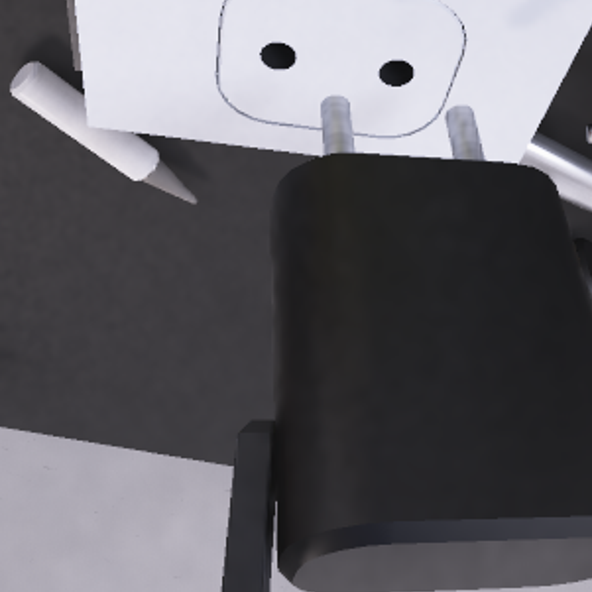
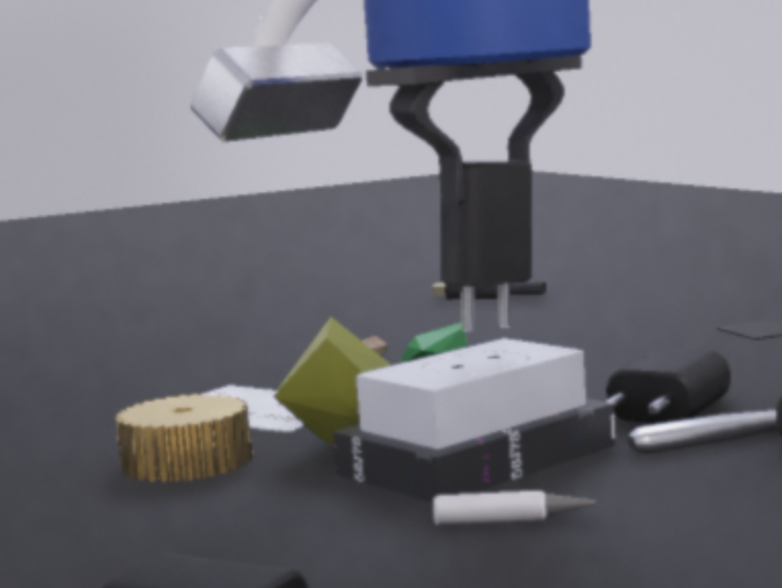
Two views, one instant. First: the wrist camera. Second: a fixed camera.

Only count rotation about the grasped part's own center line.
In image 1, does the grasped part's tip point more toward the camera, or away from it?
Away

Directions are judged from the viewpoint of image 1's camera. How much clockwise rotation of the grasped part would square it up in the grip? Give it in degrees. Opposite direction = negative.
-9.8

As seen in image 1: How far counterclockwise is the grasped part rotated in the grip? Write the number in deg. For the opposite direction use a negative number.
-9.8

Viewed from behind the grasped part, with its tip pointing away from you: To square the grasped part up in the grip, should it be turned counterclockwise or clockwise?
Counterclockwise
